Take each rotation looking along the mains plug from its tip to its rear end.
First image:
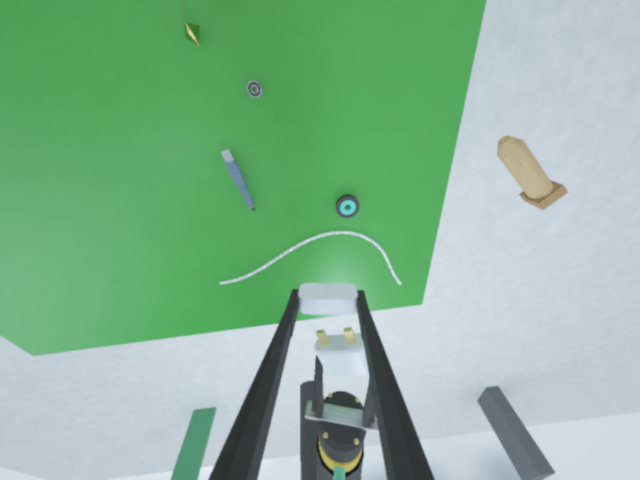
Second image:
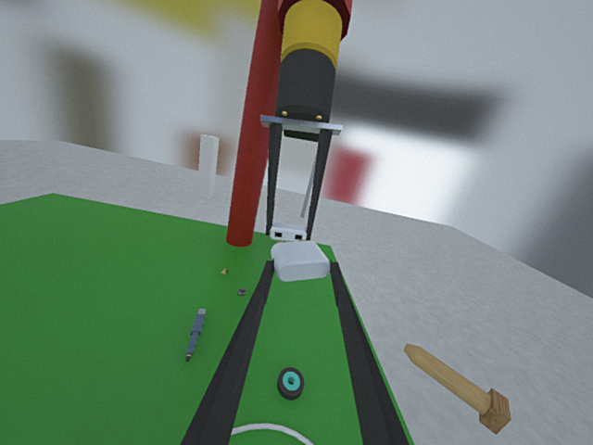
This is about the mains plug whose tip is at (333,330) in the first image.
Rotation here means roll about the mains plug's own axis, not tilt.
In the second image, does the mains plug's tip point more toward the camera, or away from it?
Away
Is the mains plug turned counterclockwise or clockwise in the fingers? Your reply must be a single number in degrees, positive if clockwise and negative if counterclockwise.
-3
